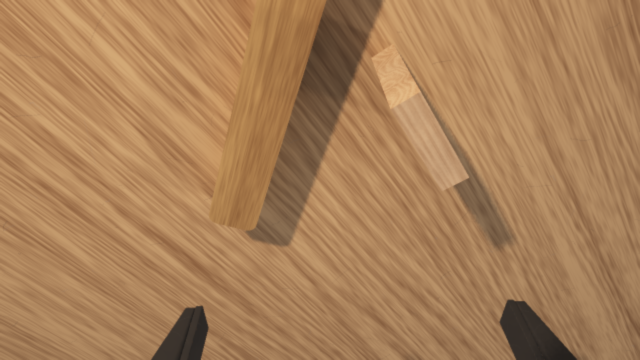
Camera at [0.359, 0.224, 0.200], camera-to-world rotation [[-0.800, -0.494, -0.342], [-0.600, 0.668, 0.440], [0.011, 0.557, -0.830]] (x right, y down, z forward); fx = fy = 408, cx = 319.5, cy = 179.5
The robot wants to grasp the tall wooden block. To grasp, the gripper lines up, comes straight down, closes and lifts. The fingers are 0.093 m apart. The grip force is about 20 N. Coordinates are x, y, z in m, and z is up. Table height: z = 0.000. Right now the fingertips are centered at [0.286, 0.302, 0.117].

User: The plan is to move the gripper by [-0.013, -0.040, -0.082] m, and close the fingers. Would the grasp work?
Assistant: Yes
